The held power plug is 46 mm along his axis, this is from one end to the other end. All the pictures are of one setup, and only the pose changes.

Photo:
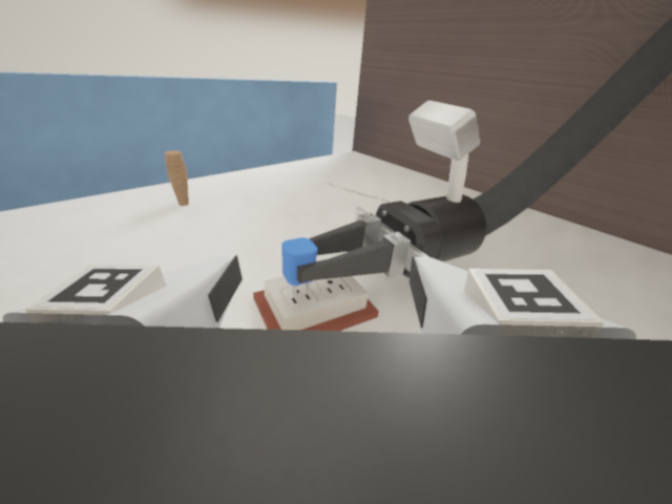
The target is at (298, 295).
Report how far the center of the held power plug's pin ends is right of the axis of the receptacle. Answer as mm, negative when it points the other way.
0

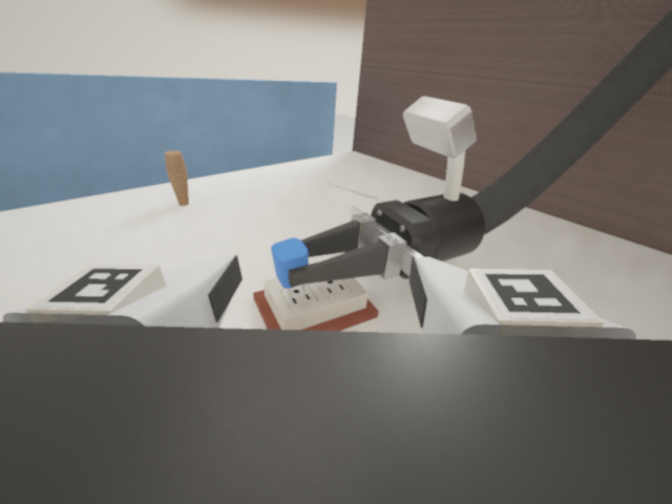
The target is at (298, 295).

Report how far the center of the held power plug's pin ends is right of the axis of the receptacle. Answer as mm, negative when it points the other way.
-4

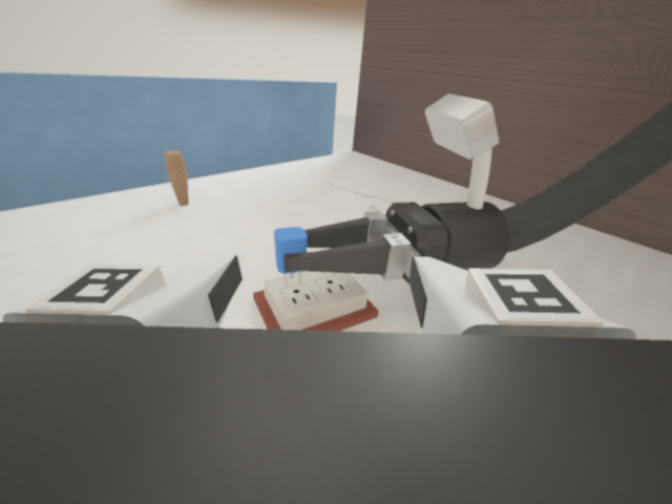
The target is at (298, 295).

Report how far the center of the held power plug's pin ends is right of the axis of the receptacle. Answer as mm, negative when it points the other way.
-6

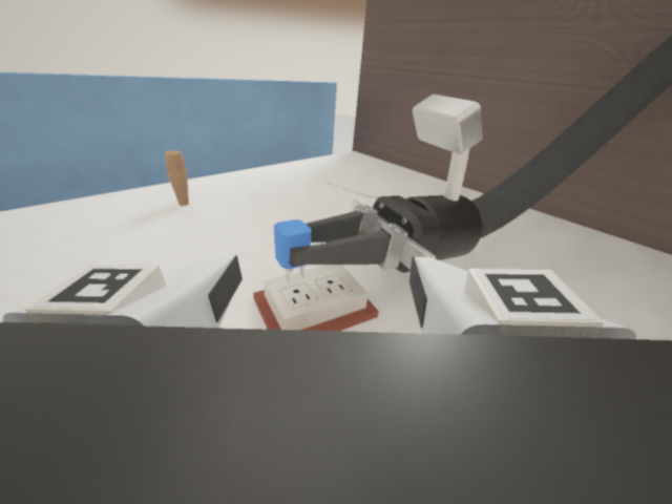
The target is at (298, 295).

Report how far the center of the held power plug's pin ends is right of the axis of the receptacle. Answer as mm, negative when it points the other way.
-5

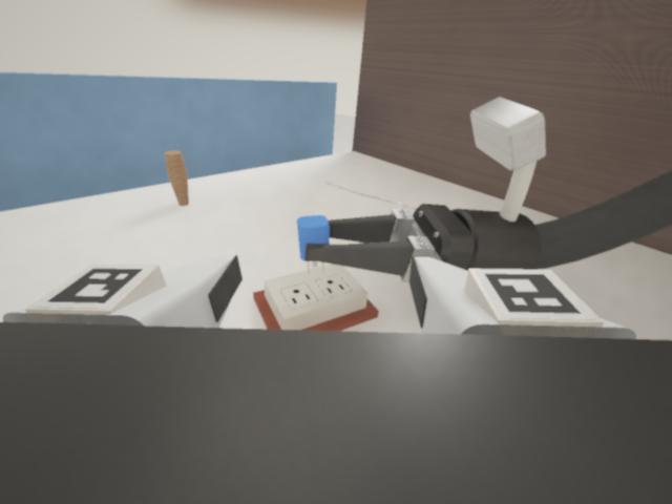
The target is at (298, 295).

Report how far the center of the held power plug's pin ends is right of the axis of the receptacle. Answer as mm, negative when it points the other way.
14

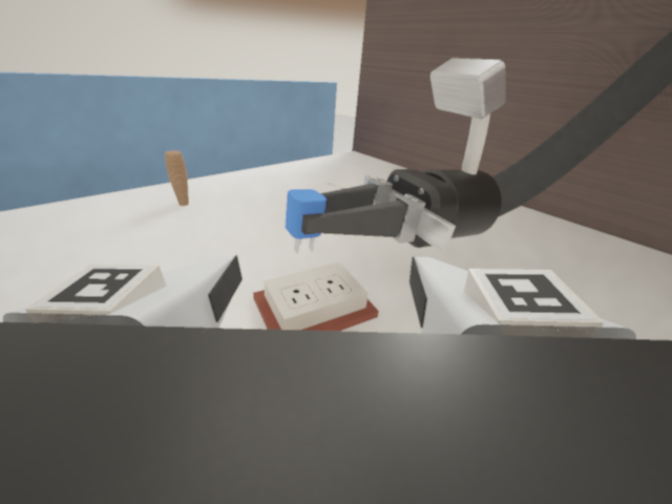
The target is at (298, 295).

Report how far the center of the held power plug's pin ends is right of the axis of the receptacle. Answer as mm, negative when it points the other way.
2

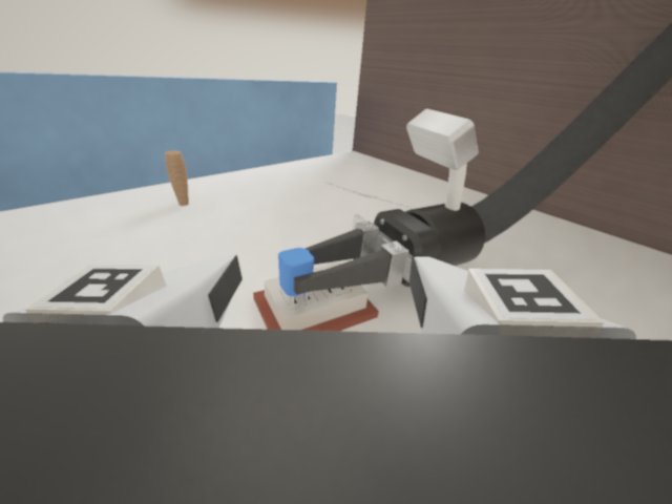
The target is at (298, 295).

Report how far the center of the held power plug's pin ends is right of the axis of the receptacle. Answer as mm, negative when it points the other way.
-2

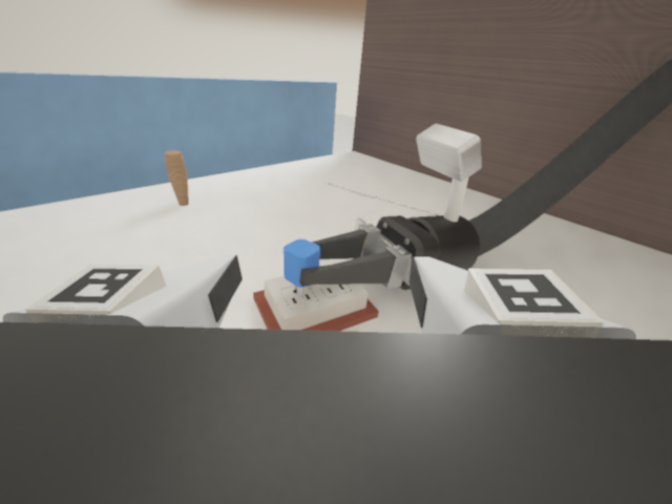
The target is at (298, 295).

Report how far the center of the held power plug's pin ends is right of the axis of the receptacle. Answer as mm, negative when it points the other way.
2
